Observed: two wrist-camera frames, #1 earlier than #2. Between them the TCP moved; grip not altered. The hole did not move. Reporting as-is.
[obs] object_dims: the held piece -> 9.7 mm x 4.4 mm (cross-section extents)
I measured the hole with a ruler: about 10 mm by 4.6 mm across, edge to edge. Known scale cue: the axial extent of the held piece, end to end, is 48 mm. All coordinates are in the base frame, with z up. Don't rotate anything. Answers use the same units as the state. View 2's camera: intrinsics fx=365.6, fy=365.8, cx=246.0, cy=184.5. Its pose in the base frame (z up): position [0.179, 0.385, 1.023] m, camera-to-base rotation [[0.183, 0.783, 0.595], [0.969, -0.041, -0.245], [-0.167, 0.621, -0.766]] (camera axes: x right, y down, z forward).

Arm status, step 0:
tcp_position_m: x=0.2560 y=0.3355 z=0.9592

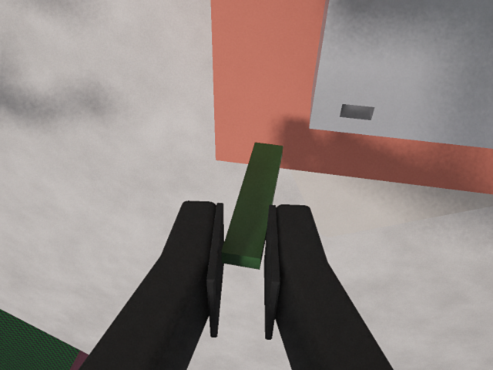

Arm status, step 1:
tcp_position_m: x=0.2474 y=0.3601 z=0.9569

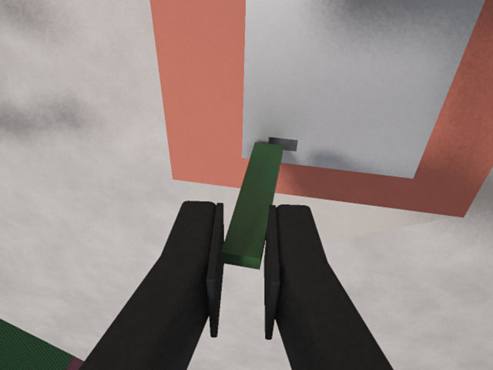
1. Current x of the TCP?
0.2474

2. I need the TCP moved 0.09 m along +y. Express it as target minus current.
x=0.0000 y=0.0900 z=0.0000

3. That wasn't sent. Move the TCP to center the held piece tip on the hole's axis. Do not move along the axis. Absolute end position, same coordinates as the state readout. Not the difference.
x=0.2469 y=0.3648 z=0.9569

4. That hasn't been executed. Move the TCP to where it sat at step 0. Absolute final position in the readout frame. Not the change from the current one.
x=0.2560 y=0.3355 z=0.9592
